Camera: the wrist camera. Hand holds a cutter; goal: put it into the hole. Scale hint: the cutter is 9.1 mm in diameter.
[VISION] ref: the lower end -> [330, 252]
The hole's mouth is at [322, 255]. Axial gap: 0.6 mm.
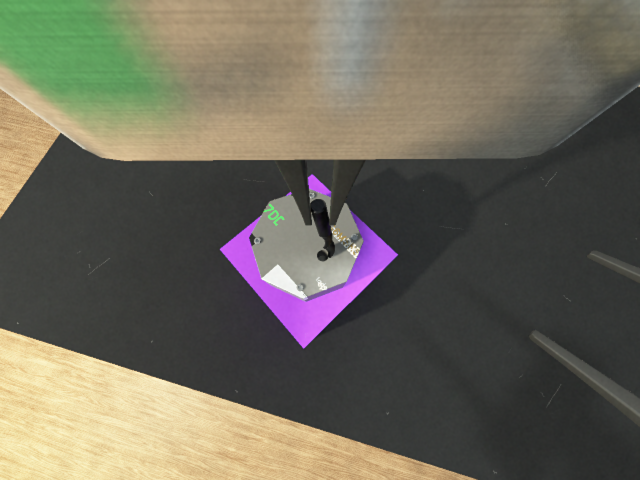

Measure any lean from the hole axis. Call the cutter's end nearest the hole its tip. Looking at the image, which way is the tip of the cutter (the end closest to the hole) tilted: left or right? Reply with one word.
right
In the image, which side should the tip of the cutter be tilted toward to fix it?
Left
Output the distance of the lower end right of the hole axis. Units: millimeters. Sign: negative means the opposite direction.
+6
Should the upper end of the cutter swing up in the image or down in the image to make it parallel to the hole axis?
Down
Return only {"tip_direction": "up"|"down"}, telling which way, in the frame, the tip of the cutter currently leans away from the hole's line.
{"tip_direction": "down"}
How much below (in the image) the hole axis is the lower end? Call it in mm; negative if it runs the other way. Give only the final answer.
-2
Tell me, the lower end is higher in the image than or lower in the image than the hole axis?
Higher
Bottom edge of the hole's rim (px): [322, 261]
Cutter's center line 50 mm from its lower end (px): [323, 225]
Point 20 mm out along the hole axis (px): [322, 248]
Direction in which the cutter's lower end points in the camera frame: [0.13, 0.39, 0.91]
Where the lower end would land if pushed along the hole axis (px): [330, 252]
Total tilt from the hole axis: 9°
